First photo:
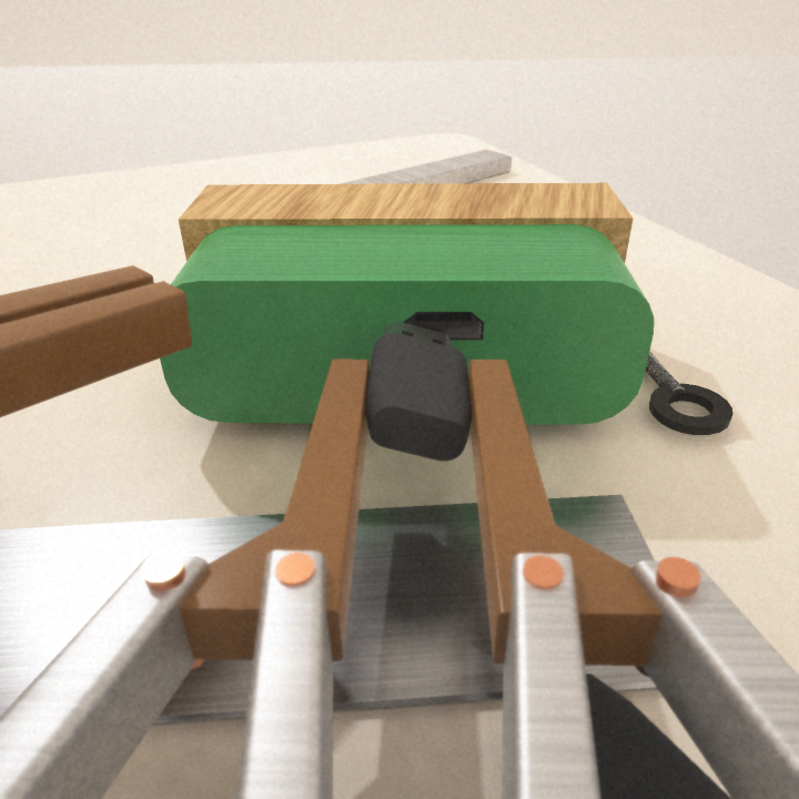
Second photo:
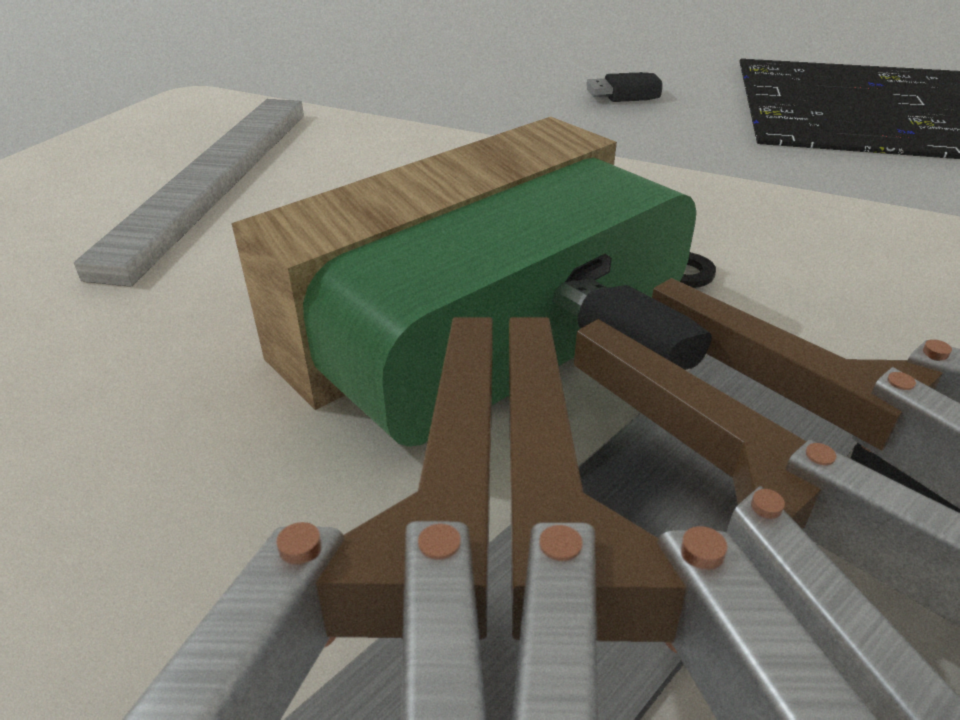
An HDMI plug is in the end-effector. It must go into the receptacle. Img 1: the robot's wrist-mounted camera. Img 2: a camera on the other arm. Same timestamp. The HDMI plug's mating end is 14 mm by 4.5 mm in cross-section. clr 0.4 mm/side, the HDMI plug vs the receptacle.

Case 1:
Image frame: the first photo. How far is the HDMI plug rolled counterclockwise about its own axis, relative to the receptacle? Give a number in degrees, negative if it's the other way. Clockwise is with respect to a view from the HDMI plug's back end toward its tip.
-16.8
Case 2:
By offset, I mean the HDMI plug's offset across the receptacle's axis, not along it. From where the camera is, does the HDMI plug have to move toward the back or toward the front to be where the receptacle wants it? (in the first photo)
front
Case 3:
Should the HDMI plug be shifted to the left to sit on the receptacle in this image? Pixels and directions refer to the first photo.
No
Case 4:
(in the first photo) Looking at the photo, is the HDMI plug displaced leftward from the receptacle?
Yes
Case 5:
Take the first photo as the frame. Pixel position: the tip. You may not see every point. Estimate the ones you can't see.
(419, 336)
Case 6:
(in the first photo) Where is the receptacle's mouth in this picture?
(443, 326)
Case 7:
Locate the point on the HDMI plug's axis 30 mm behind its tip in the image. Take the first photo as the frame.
(418, 426)
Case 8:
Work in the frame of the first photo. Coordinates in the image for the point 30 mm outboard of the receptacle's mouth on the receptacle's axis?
(448, 414)
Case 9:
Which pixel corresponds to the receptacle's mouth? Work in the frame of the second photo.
(588, 272)
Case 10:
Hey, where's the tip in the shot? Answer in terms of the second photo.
(573, 288)
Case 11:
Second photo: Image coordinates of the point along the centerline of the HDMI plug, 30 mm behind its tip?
(680, 348)
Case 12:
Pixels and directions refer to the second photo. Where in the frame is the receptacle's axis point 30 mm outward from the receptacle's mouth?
(695, 330)
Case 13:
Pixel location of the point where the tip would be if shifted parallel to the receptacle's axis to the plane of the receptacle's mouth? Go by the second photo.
(573, 288)
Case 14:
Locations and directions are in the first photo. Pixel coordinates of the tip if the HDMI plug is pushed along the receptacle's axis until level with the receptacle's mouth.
(419, 336)
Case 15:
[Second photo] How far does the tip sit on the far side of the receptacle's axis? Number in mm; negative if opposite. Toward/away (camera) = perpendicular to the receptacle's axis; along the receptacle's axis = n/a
-2.2
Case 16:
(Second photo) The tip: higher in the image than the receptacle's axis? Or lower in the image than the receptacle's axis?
lower
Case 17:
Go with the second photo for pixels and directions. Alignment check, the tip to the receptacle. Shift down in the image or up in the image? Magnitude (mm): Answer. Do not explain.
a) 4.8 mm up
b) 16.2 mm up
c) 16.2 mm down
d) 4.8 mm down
a
